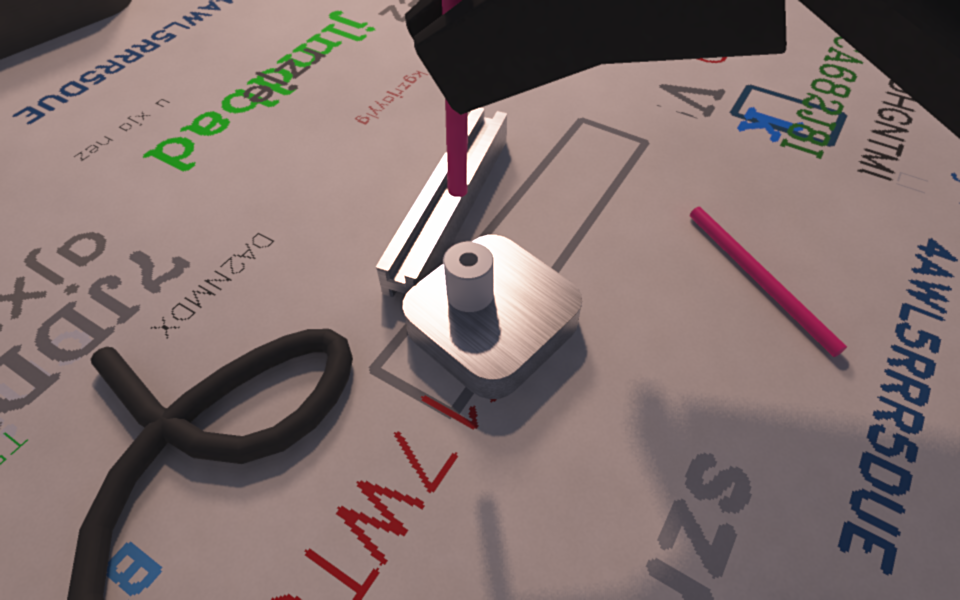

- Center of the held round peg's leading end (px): (457, 190)
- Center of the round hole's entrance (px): (468, 259)
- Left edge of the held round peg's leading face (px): (447, 191)
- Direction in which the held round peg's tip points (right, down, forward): [-0.02, 0.62, 0.79]
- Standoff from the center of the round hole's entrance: 25.8 mm
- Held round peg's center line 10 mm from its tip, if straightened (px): (455, 154)
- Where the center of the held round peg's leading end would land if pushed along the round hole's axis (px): (462, 268)
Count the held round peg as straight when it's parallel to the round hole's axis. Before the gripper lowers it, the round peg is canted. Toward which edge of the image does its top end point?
Right
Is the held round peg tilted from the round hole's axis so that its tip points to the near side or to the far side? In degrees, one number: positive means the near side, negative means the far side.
1
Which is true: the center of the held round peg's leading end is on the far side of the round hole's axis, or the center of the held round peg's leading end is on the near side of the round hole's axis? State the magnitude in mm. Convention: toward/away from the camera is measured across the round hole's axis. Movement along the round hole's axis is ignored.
2.8 mm to the near side
